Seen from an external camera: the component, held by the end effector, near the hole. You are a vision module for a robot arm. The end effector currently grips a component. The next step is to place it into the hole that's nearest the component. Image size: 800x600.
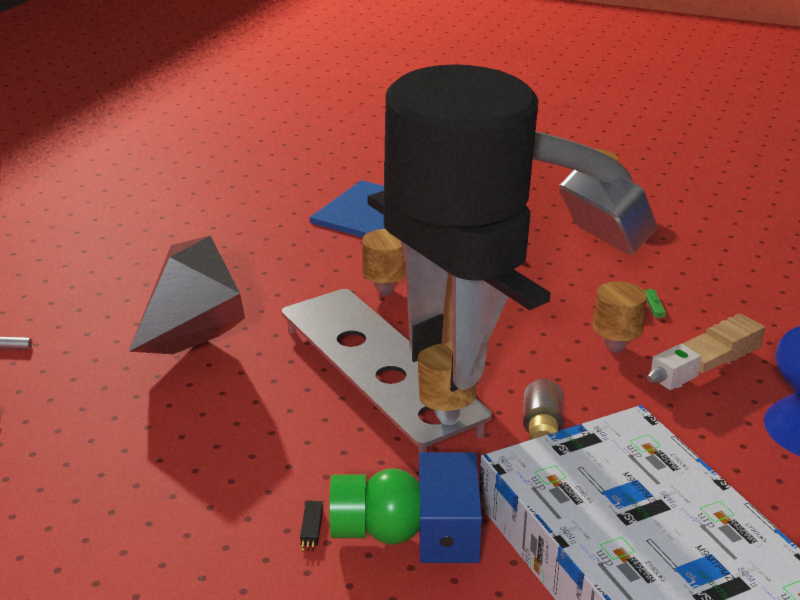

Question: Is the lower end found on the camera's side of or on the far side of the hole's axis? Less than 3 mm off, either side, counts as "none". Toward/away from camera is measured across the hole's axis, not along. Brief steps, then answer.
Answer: Lower end at [449, 420], hole at [434, 414]
Gap along the axis ≈ 0.7 mm
Pushed straight in, it lands at [449, 421]
Its miss has a component of 6.4 px towards the camera
Scale that way ≈ 1.1 px/mm
Offset = 6.4 / 1.1 = 5.8 mm
So: camera's side

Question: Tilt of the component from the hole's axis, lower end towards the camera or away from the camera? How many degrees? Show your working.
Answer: Lower end at [449, 420]
30 mm back along its center line: [446, 373]
If it were straight, that would be at [450, 375]
The difference has a component of 2.9 px away from the camera
At about 1.07 px/mm, that's 2.9 / 1.07 = 2.7 mm
Its top leans asin(2.7 / 30) = 5° that way, so its lower end points towards the camera
So: towards, 5 degrees
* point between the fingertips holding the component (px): [445, 370]
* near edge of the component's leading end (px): [449, 425]
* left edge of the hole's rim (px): [418, 414]
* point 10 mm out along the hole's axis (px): [434, 400]
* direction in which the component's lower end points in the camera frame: [0.07, 0.90, 0.44]
